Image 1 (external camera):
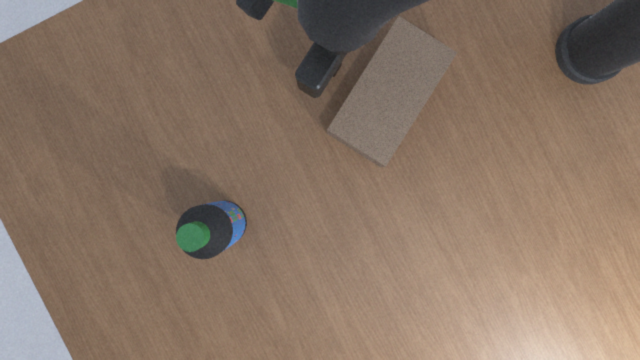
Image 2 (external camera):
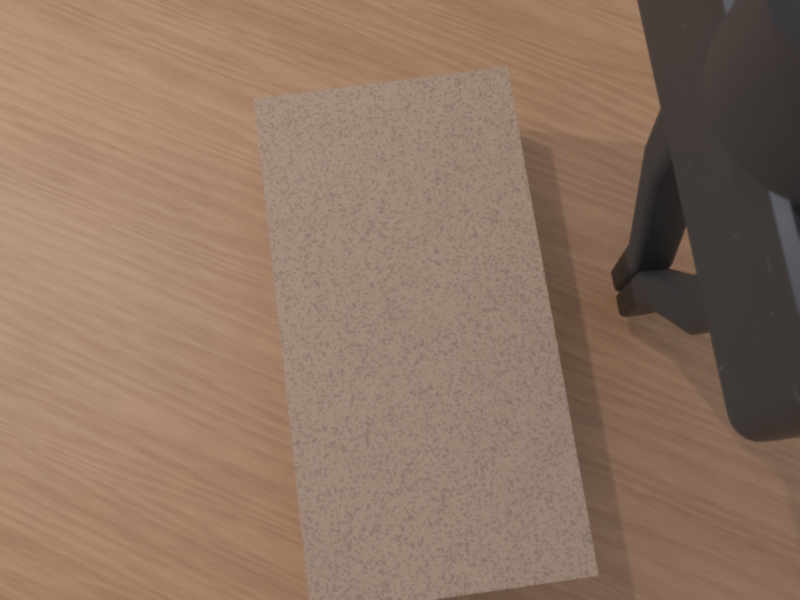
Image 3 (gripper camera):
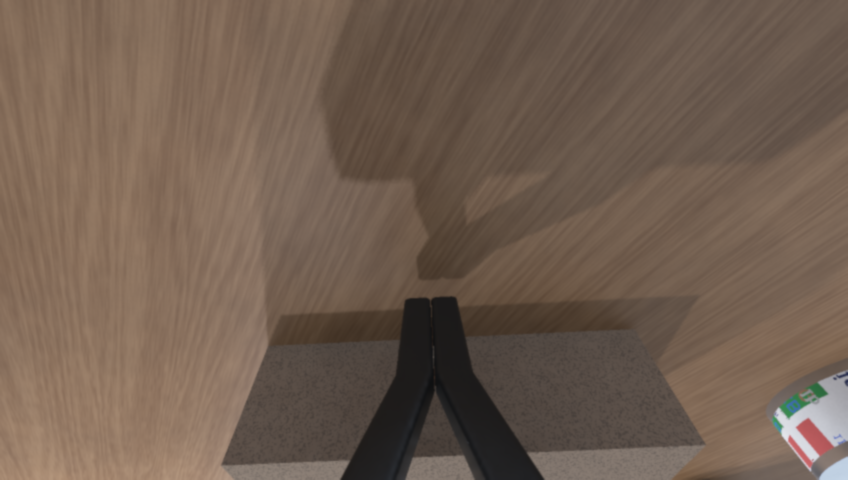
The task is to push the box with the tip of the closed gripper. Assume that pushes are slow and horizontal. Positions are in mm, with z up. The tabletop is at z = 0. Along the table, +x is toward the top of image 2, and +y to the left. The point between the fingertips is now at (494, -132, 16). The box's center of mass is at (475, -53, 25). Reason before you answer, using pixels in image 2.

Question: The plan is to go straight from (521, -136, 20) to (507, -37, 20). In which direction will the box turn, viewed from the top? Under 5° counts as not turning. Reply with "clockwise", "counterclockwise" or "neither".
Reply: Center of mass: (414, 337)
Path: (644, 214) to (370, 250)
Looking along the push, its line passes 35 mm right of the center of mass.
Pushing on the right turns it counterclockwise.
Answer: counterclockwise
